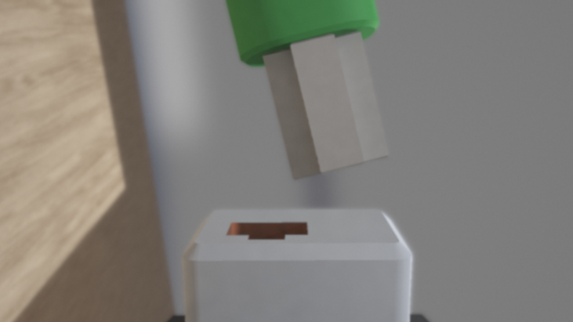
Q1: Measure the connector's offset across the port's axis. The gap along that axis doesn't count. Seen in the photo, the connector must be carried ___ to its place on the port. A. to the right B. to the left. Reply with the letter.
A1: B
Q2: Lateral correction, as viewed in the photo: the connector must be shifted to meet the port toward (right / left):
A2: Left
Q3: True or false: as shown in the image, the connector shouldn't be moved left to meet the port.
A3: False
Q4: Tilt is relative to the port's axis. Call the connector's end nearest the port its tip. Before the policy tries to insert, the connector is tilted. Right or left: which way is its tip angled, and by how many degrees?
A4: Right, 14 degrees
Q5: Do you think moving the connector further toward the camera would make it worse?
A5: Yes
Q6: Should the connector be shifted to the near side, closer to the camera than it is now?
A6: No
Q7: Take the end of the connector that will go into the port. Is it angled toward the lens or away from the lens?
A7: Toward the lens
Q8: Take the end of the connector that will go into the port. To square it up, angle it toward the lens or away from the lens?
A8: Away from the lens
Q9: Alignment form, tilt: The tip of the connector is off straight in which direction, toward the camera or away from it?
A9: The tip is off straight by 9° toward the camera.
